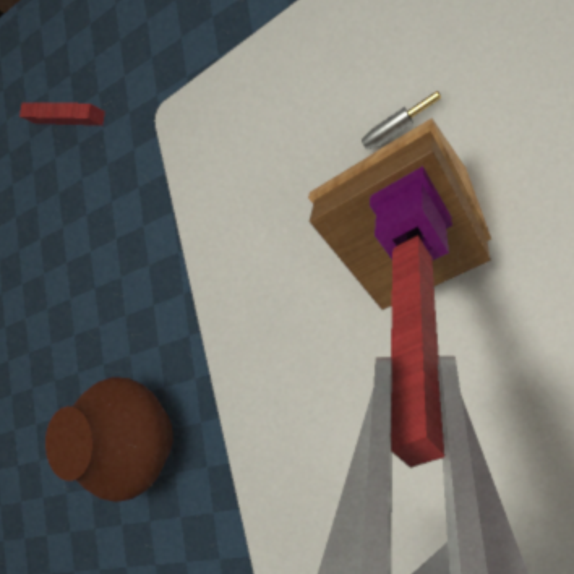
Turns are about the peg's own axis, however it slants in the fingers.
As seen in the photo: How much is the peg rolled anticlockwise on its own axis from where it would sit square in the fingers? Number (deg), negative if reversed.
30
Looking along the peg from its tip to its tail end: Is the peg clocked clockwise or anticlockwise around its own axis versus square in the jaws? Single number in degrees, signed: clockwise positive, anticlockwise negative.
30
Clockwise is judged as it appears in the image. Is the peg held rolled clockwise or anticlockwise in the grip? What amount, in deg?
anticlockwise, 30 degrees
